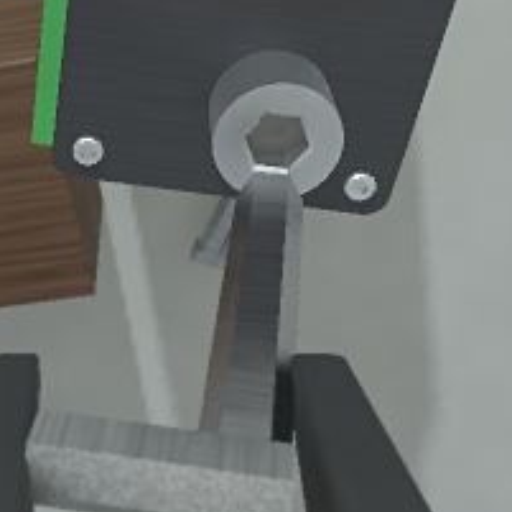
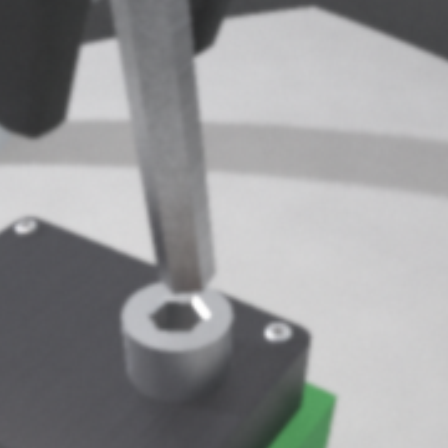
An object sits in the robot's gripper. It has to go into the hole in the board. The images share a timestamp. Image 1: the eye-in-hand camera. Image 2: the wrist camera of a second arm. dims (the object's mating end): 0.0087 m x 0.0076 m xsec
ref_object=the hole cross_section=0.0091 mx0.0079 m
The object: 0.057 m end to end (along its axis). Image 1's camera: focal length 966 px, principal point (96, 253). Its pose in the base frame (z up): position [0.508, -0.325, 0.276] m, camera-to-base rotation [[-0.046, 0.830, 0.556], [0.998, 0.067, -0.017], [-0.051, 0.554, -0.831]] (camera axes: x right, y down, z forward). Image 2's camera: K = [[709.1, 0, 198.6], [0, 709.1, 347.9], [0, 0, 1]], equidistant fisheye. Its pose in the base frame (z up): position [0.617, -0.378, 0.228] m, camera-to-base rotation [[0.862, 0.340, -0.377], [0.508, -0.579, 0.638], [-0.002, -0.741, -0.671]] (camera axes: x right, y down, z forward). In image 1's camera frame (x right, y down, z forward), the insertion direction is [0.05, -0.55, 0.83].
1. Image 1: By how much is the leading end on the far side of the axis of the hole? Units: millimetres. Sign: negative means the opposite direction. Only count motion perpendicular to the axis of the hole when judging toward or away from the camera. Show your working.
Image 1: leading end at (270, 196), hole at (277, 143)
Image 2: leading end at (187, 278), hole at (177, 313)
Let g be the gap along the axis, d the offset away from image 1's camera, and s the offset to the right in image 1
s ≈ -2.4 mm
In image 1 it looks 6.5 mm out along the axis: 0.47 g + 0.88 d + 0.02 s = 6.5
In image 2 it looks 5.3 mm out along the axis: 0.77 g - 0.16 d + 0.61 s = 5.3
Solving: g = 9.3 mm, d = 2.5 mm
Final answer: 2.5

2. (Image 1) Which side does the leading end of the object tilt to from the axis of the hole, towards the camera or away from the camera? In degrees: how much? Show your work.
Leading end at (270, 196)
50 mm back along its center line: (241, 465)
If it were straight, that would be at (324, 481)
The difference has a component of 23.7 px towards the camera
At about 8.0 px/mm, that's 23.7 / 8.0 = 3.0 mm
Its rear end leans asin(3.0 / 50) = 3° that way, so its leading end points away from the camera
Final answer: 3° away

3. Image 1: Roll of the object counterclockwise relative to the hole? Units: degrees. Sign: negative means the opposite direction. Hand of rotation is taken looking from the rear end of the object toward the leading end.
7

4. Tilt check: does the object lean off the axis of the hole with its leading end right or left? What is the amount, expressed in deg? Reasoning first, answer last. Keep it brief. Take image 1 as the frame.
Leading end at (270, 196)
50 mm back along its center line: (241, 465)
If it were straight, that would be at (324, 481)
The difference has a component of 77.5 px left
At about 11.31 px/mm, that's 77.5 / 11.31 = 6.9 mm
Its rear end leans asin(6.9 / 50) = 8° that way, so its leading end points right
Final answer: 8° right

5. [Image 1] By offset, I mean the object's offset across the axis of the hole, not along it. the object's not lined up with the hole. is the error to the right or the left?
to the left

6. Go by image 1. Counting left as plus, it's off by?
2.4 mm
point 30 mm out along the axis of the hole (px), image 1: (305, 267)
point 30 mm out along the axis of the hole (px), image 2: (172, 146)
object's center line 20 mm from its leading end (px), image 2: (172, 170)
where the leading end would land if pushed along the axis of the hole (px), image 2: (188, 325)
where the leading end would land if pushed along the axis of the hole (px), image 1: (263, 162)

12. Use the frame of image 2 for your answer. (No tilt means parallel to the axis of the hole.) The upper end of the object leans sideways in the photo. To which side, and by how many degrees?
Left, 5°
